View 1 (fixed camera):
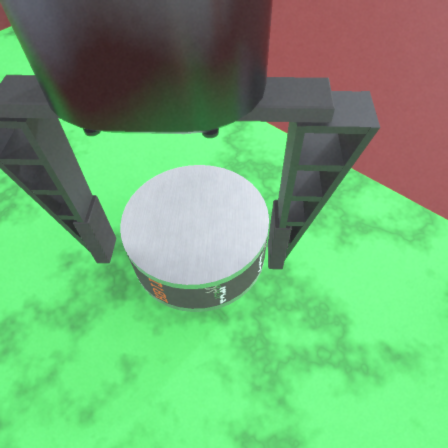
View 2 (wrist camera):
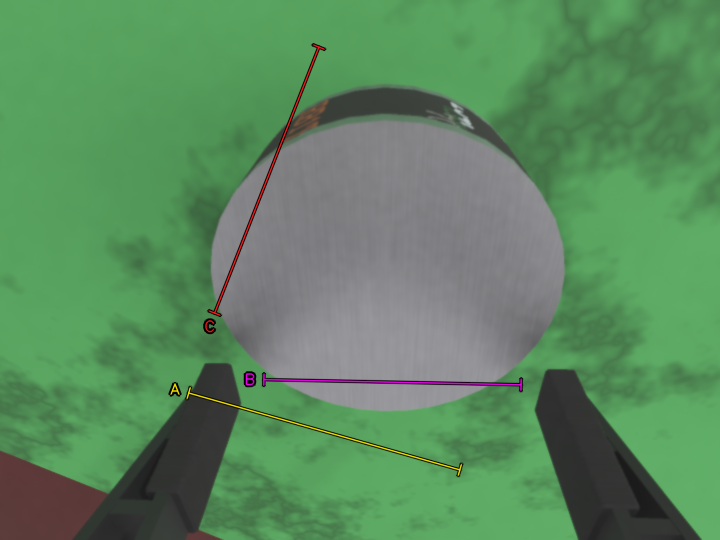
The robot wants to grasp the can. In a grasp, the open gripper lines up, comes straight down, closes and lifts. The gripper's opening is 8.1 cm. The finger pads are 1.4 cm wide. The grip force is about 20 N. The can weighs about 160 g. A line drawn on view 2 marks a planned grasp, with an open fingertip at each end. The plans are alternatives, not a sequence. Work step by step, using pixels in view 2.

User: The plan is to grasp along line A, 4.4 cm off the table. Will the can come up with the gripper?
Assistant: Open fingertips: [188, 393] and [459, 469]
Way in: clear.
Between the pads: nothing. They close 0.9 cm short of it.
Answer: No.

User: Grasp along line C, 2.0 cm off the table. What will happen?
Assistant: Open fingertips: [214, 313] and [318, 47]
Way in: clear.
The fingers overlap it by 1.5 cm from their tips.
They meet a corner or a slope.
That's too steep for friction to hold.
Answer: It slips out as the fingers close.
